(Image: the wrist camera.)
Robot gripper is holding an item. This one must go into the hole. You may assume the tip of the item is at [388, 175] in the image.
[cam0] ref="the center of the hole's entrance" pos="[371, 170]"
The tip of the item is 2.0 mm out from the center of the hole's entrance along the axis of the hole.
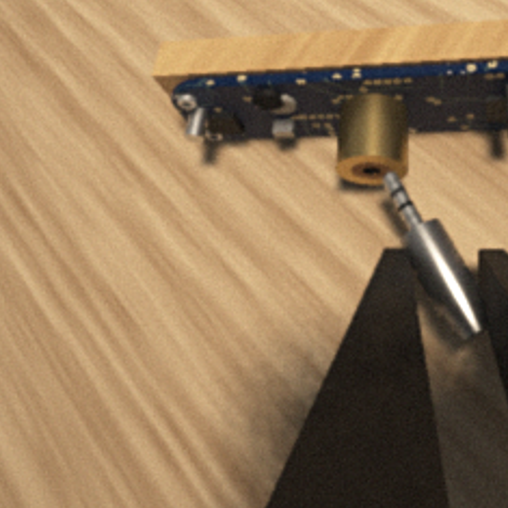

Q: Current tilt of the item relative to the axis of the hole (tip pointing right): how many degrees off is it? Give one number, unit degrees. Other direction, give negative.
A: -29
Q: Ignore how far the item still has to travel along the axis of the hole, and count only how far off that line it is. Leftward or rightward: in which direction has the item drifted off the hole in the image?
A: Rightward
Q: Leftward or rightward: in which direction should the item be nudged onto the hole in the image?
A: Leftward
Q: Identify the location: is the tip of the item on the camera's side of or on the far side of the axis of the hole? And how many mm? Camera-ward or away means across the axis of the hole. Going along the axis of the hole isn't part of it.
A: camera's side, 2.8 mm
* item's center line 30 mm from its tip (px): [462, 307]
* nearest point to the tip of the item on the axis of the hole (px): [371, 179]
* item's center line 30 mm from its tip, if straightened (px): [385, 327]
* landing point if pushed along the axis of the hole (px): [388, 166]
